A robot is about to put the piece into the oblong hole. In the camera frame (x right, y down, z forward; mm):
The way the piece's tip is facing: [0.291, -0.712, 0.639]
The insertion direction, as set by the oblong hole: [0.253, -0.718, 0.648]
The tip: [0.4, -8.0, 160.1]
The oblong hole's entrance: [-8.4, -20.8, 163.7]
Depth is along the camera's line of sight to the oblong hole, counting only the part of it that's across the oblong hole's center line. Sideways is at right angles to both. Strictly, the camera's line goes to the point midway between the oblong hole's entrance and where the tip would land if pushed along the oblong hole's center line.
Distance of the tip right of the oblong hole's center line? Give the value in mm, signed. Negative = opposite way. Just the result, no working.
13
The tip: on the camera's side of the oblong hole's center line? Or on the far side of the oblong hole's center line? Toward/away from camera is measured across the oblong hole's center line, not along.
Far side
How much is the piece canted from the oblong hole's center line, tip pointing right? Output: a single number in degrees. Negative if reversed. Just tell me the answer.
2.2
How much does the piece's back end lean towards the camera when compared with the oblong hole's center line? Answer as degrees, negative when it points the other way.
-0.8
